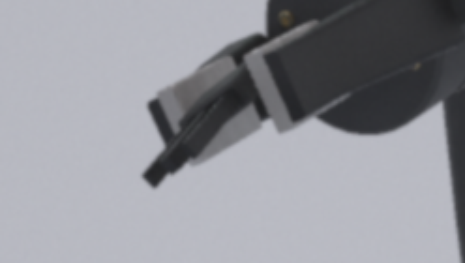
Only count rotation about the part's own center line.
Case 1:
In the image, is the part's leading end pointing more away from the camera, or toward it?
toward
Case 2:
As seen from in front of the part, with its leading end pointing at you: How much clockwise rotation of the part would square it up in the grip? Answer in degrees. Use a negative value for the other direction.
12
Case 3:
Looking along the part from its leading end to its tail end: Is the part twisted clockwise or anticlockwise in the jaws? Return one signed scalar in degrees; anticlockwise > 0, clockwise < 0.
12
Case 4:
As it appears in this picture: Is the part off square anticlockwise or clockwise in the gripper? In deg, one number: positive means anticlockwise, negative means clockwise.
12
